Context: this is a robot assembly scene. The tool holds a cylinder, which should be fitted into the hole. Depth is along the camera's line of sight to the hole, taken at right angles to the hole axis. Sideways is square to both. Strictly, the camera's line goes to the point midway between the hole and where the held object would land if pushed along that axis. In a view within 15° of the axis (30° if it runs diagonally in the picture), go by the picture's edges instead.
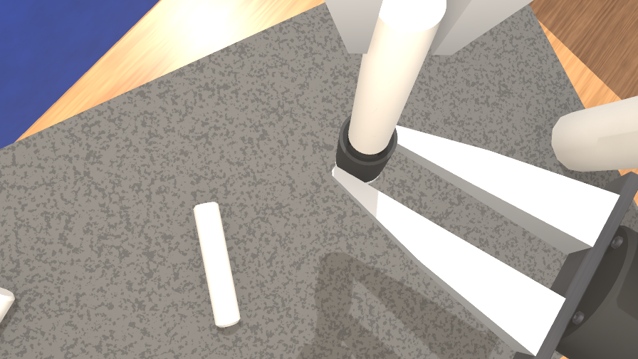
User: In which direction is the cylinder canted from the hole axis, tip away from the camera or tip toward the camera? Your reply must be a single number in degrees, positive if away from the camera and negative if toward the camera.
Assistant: -4

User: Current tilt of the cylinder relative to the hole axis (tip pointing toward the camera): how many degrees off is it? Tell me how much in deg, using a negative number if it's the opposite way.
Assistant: 4
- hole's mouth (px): (368,137)
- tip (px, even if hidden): (368,136)
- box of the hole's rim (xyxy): [347, 117, 389, 157]
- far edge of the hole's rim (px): (375,118)
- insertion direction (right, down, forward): [0.00, 0.21, 0.98]
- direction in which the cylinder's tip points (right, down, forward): [-0.01, 0.28, 0.96]
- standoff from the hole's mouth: 0.7 mm
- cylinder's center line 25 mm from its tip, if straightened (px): (376,114)
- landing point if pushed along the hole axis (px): (368,137)
